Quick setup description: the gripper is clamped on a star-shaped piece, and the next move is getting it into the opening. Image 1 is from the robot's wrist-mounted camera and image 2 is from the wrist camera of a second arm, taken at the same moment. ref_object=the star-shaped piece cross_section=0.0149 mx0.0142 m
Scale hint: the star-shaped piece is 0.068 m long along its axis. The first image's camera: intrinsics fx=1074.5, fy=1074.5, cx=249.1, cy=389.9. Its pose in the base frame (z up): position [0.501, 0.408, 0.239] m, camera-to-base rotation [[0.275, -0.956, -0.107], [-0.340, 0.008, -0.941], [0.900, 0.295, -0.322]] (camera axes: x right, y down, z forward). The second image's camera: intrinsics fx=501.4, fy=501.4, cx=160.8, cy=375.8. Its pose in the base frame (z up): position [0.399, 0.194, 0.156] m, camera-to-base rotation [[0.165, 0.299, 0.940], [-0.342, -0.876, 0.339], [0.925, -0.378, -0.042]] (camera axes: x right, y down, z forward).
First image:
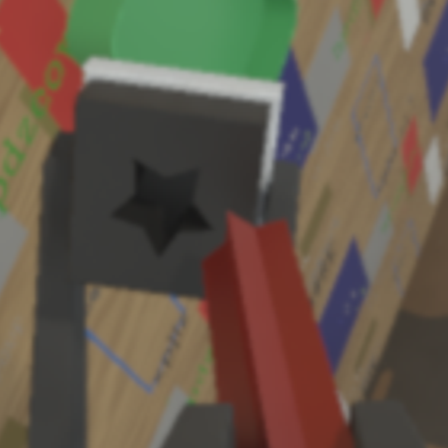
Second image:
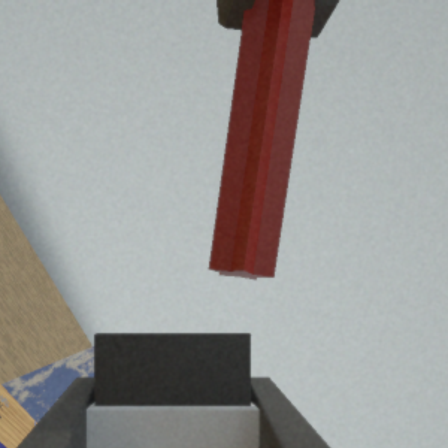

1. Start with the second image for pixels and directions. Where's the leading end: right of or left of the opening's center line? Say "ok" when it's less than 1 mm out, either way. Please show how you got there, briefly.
Leading end at (240, 274), opening at (172, 333)
Gap along the axis ≈ 13.4 mm
Pushed straight in, it lands at (239, 333)
Its miss has a component of 67.4 px right
Scale that way ≈ 4.3 px/mm
Offset = 67.4 / 4.3 = 15.7 mm
So: right
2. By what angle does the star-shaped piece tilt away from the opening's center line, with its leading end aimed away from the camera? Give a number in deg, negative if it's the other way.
0
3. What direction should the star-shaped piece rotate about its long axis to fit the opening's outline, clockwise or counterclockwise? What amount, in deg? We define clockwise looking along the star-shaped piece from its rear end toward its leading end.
counterclockwise, 2 degrees
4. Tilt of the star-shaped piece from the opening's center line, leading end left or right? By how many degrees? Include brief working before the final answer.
Leading end at (240, 274)
50 mm back along its center line: (273, 46)
If it were straight, that would be at (242, 46)
The difference has a component of 31.1 px right
At about 4.58 px/mm, that's 31.1 / 4.58 = 6.8 mm
Its rear end leans asin(6.8 / 50) = 8° that way, so its leading end points left
So: left, 8 degrees
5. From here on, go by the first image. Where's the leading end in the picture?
(249, 252)
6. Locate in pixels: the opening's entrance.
(163, 206)
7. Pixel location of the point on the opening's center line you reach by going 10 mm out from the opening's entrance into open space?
(155, 227)
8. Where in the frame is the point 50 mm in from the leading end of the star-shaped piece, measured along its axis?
(284, 415)
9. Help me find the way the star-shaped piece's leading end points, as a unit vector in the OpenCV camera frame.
[-0.08, -0.50, 0.86]
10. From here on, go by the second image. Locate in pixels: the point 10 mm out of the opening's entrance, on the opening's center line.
(172, 290)
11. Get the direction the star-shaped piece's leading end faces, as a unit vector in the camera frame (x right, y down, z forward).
[-0.13, 0.99, 0.09]
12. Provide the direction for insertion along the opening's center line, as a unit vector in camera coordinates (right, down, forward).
[0.00, 1.00, 0.08]
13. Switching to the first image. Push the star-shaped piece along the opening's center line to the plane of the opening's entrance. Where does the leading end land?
(253, 224)
